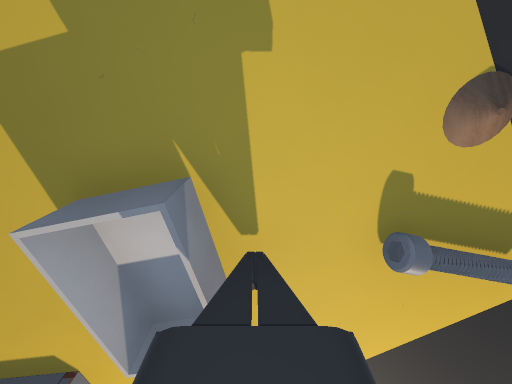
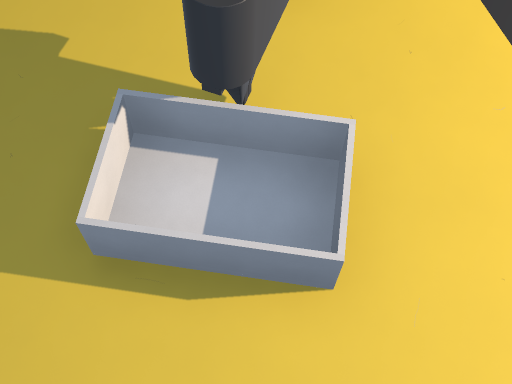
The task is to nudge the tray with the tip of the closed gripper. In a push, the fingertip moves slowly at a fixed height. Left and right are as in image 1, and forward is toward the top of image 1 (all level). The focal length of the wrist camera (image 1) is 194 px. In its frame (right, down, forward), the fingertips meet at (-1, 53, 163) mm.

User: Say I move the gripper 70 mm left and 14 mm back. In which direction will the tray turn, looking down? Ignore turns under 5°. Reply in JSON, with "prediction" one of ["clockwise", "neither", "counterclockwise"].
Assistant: {"prediction": "neither"}

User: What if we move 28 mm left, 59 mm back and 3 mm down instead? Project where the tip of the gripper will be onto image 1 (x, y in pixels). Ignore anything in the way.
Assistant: (226, 301)

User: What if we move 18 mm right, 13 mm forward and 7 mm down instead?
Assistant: (276, 236)
